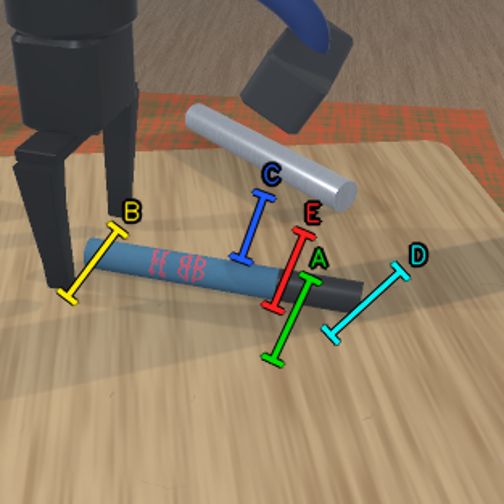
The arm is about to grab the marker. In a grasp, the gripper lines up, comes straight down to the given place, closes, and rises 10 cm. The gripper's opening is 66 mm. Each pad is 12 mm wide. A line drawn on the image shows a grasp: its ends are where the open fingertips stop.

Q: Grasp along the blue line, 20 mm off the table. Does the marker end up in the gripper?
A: No
